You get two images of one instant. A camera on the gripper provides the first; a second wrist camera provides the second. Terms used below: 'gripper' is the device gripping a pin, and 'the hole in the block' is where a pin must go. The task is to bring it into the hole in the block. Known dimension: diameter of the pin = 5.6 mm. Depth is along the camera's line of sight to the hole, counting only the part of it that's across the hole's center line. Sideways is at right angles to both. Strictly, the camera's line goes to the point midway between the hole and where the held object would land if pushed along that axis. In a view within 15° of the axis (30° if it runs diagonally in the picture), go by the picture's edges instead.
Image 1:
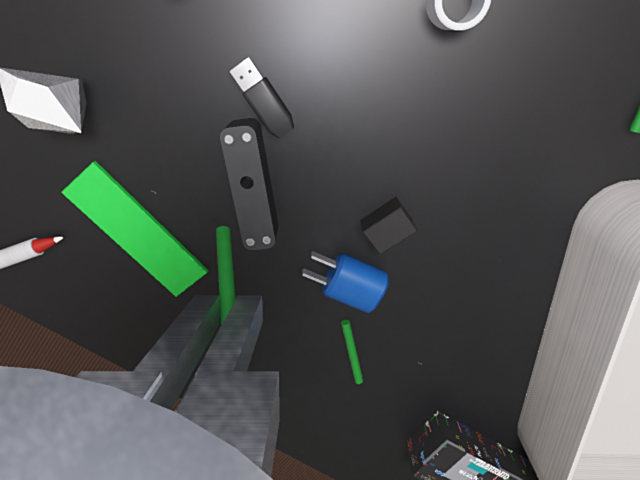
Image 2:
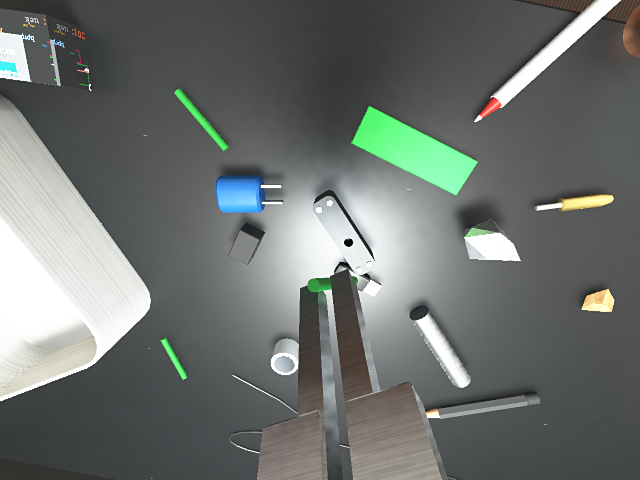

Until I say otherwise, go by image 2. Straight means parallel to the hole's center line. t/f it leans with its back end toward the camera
true
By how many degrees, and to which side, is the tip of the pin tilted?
19° to the right
